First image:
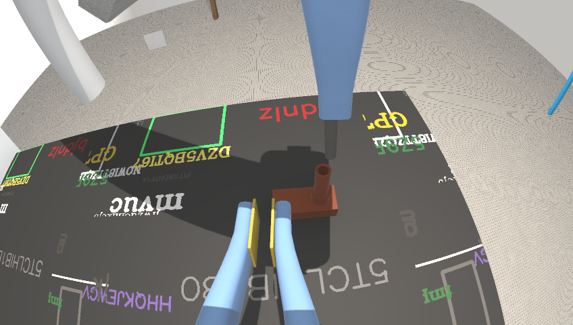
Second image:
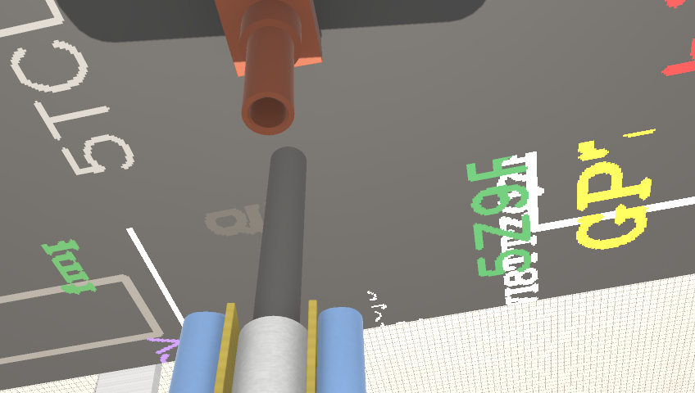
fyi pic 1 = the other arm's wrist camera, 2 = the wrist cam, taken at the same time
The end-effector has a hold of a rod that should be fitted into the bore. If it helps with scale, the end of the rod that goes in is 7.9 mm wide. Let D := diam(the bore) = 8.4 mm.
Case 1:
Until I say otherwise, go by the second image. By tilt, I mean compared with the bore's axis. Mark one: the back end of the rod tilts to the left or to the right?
left

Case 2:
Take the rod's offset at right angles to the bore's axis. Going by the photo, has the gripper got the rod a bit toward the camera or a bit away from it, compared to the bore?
A bit away from the camera, 3.9 mm.

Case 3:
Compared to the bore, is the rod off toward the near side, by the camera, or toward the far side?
Toward the far side, 3.9 mm.

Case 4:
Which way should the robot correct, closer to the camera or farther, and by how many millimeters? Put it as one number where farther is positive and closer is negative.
-3.9 mm

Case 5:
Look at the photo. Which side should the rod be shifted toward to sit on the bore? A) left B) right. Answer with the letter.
A

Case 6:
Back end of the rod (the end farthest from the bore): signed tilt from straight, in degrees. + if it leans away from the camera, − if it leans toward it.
-4°
